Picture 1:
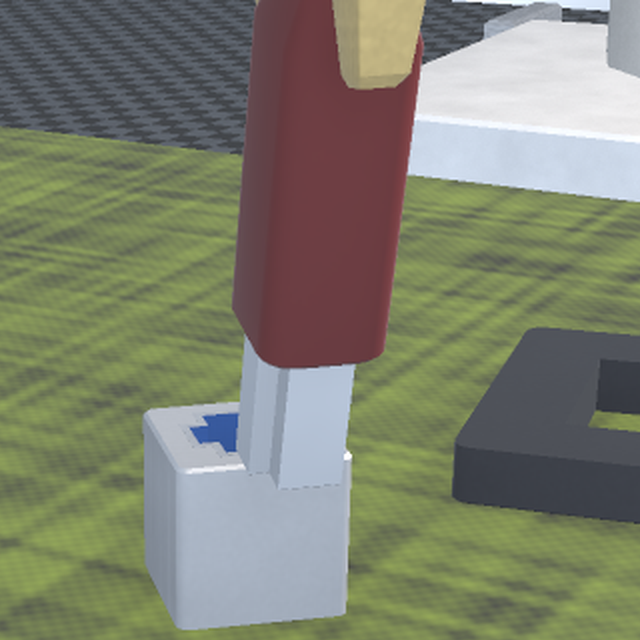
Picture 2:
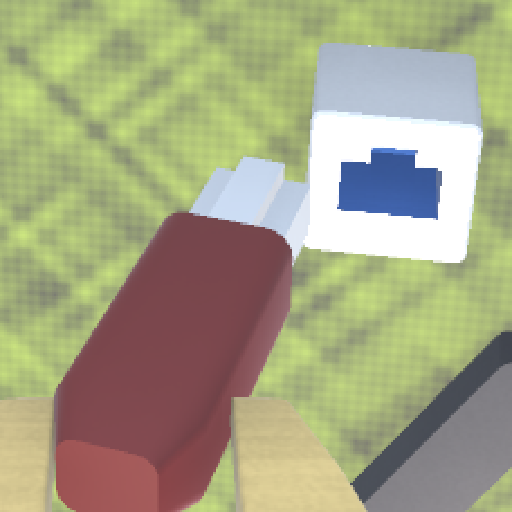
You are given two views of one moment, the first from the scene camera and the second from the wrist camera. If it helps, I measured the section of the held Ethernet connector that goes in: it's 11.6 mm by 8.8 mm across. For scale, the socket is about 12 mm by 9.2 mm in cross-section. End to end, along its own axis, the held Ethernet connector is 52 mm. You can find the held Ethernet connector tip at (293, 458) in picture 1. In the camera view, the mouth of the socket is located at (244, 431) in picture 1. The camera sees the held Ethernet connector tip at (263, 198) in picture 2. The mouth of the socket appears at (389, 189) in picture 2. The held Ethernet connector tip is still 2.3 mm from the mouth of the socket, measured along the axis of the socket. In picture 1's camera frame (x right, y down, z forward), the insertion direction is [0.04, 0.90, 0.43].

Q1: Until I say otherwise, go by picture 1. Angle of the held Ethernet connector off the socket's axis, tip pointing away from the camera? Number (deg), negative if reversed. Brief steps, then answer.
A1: If it were straight, the held Ethernet connector would be seen about 69° from end-on
It's seen about 58° from end-on
Its tail end leans 69 - 58 = 11° toward the camera, so its tip points away from the camera
Answer: 11
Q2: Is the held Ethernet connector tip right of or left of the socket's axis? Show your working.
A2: Tip at (293, 458), socket at (244, 431)
Gap along the axis ≈ 2.3 mm
Pushed straight in, it lands at (292, 478)
Its miss has a component of 49.3 px right
Scale that way ≈ 9.41 px/mm
Offset = 49.3 / 9.41 = 5.2 mm
Answer: right
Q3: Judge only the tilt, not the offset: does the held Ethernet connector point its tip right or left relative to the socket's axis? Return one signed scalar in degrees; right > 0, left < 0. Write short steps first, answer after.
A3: Tip at (293, 458)
30 mm back along its center line: (320, 192)
If it were straight, that would be at (299, 171)
The difference has a component of 20.1 px right
At about 10.51 px/mm, that's 20.1 / 10.51 = 1.9 mm
Its tail end leans asin(1.9 / 30) = 4° that way, so its tip points left
Answer: -4
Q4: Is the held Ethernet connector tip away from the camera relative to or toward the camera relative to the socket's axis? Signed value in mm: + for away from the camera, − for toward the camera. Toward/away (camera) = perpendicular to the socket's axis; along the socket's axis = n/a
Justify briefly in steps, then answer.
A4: Picture 1: tip at (293, 458), socket at (244, 431)
Picture 2: tip at (263, 198), socket at (389, 189)
Let g be the gap along the axis, d the offset away from picture 1's camera, and s the offset to the right in picture 1
s ≈ 5.2 mm
In picture 1 it looks -2.8 mm out along the axis: 0.94 g + 0.35 d = -2.8
In picture 2 it looks -14.9 mm across the axis (right is positive): 0.94 d - 0.34 s = -14.9
Solving: g = 2.2 mm, d = -14.0 mm
Answer: -14.0
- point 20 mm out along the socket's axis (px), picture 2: (389, 285)
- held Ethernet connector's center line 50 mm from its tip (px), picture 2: (115, 467)
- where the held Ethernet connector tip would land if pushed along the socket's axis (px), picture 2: (264, 188)
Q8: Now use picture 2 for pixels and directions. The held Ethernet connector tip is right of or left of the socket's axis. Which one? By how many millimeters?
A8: left, 14.8 mm
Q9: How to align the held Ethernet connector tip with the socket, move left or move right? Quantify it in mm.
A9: right, 14.8 mm
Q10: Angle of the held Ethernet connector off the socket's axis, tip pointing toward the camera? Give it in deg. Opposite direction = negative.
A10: 1
